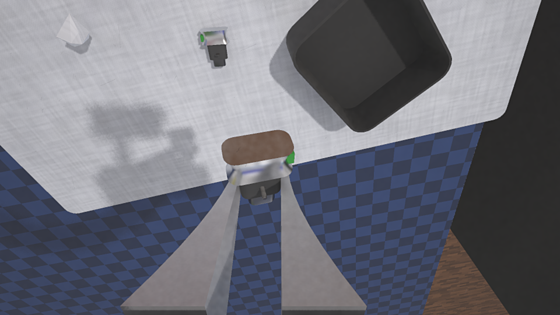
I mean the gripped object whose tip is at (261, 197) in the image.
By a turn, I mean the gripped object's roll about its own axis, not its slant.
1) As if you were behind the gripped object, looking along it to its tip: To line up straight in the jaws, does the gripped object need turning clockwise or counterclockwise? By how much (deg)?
Clockwise, 14°

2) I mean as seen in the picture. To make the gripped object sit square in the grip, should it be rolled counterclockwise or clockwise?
Clockwise
